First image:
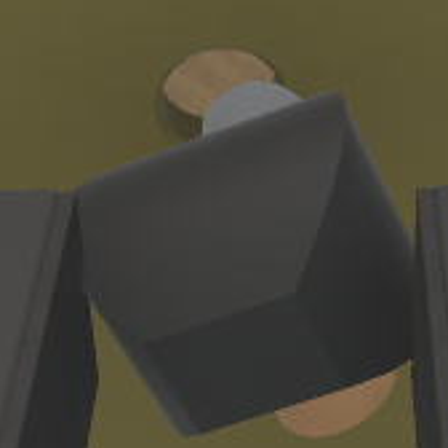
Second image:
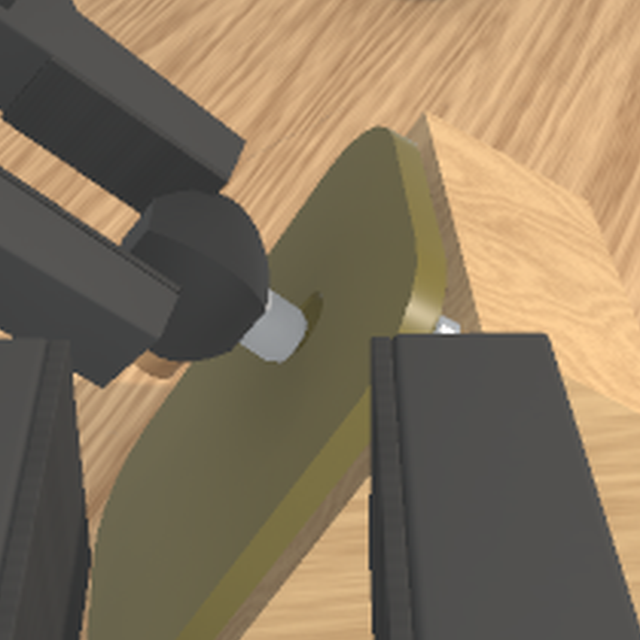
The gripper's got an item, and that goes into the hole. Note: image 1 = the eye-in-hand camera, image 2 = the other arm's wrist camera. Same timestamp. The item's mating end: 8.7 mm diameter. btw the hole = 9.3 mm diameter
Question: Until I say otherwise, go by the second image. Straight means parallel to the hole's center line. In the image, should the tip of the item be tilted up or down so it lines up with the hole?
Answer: up
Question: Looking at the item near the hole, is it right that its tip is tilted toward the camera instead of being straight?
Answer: Yes
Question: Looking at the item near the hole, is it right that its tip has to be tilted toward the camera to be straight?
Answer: No
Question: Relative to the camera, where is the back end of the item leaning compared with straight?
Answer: Away from the camera
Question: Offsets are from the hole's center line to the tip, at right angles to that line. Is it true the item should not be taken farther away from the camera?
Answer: No
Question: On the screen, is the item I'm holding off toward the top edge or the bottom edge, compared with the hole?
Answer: bottom
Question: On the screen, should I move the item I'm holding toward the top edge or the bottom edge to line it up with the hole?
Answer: top
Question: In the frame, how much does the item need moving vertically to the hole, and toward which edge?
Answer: 3.1 mm, toward the top edge
